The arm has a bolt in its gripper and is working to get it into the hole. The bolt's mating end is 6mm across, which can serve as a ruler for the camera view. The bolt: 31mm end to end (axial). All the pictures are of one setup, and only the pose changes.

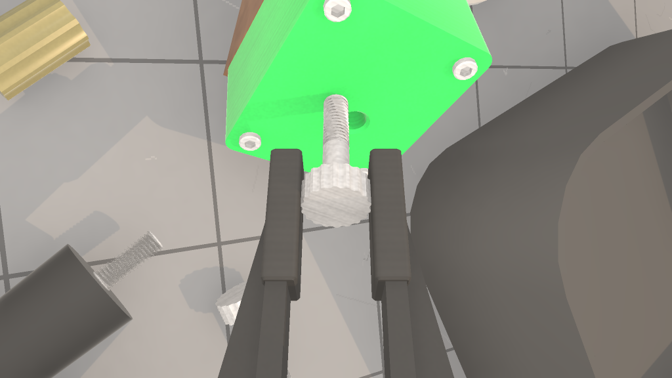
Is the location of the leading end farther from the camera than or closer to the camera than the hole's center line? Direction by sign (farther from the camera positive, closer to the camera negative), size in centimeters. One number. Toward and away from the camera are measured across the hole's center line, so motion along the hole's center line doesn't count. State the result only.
-0.85
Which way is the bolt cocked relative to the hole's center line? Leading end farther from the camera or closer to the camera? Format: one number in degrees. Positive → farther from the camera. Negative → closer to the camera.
1
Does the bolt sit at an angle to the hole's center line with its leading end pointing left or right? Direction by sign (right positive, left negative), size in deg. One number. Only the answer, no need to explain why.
6
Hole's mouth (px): [354, 122]
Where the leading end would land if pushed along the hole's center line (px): [335, 100]

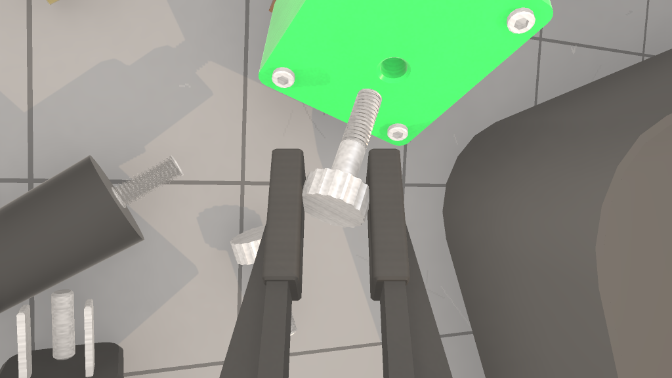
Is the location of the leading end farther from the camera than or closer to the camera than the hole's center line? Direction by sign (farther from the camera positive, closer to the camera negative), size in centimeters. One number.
0.13
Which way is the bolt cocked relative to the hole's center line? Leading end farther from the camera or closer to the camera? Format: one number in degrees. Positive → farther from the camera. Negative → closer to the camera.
-7
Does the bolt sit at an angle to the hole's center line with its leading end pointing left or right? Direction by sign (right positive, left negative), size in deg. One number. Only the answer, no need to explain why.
13
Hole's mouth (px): [393, 70]
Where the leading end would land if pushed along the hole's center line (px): [371, 74]

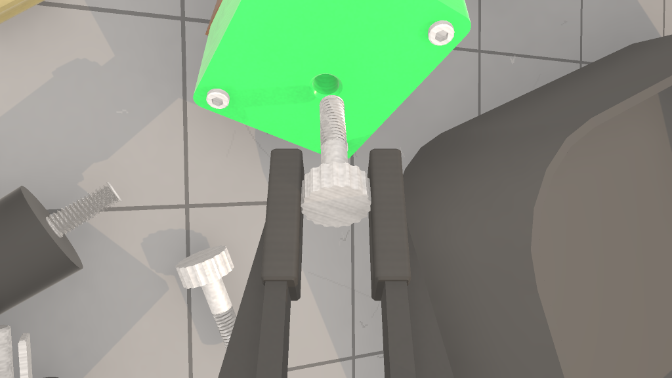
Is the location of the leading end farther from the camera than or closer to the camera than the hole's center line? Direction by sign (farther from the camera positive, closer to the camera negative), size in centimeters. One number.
0.16
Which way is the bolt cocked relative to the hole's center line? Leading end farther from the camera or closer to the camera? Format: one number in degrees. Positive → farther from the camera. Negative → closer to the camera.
1
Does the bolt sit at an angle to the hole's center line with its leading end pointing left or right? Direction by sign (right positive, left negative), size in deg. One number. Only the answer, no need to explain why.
-2
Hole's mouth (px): [325, 86]
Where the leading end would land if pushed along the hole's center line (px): [331, 91]

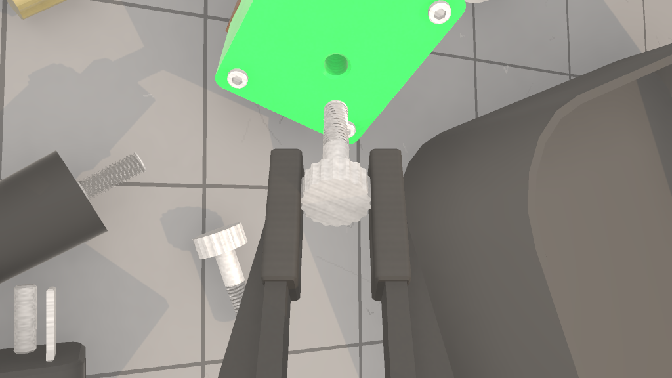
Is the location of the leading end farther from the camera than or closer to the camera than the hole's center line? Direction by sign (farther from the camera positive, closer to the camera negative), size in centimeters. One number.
0.01
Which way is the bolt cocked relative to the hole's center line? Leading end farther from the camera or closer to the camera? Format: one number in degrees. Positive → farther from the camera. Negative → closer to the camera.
0
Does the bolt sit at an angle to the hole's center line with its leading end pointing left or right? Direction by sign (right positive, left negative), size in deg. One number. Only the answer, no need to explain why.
0
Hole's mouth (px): [335, 66]
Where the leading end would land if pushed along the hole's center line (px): [335, 67]

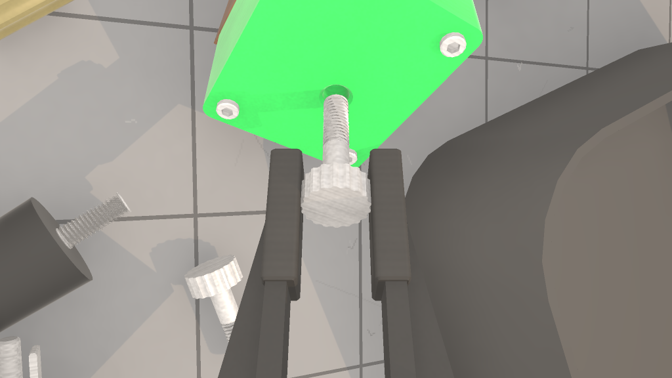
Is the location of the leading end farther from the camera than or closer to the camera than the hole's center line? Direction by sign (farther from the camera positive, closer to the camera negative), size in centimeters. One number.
0.00
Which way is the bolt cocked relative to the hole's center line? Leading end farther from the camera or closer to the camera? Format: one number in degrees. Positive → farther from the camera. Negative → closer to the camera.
0
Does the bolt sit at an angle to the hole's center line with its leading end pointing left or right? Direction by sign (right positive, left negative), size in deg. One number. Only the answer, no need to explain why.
0
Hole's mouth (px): [336, 97]
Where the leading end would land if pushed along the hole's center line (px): [336, 97]

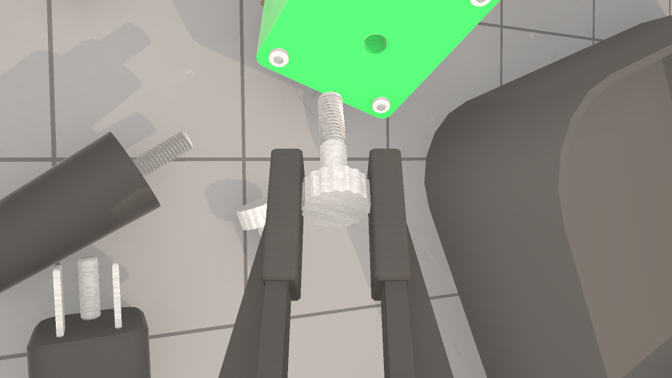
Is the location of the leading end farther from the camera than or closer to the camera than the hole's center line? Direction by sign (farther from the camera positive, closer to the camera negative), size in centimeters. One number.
-0.43
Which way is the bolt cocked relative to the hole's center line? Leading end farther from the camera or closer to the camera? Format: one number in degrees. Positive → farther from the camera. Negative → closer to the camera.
-3
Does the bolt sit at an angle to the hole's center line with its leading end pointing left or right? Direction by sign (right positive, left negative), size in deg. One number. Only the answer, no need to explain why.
-3
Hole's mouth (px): [375, 46]
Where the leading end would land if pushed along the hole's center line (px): [330, 34]

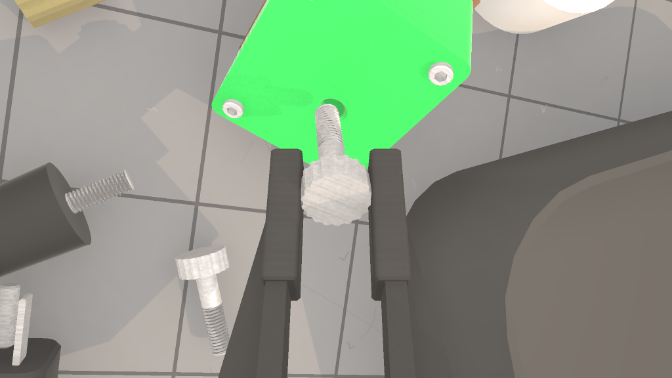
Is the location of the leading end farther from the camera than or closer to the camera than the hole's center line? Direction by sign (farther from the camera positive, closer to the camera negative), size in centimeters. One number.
-0.35
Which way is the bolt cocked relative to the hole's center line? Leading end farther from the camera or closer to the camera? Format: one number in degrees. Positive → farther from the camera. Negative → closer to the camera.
11
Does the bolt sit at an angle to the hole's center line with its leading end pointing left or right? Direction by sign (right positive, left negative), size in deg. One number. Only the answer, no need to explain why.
-13
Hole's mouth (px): [331, 110]
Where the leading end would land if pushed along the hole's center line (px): [331, 99]

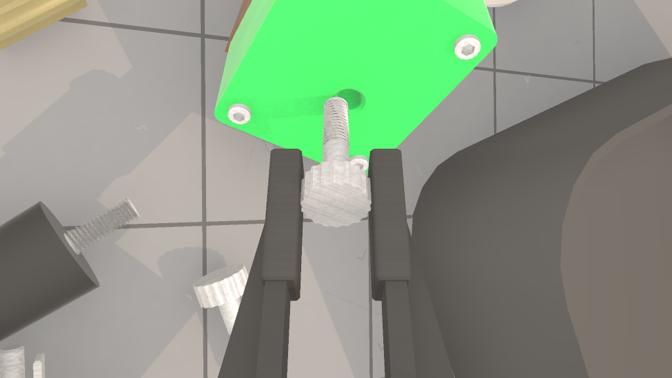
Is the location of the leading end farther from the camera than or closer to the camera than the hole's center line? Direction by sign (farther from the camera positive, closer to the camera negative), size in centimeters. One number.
0.07
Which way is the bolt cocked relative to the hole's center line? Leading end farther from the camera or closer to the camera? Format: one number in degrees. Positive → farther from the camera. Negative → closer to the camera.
0
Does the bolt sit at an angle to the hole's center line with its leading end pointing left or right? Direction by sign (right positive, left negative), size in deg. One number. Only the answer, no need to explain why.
0
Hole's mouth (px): [348, 101]
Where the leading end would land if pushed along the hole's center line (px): [335, 104]
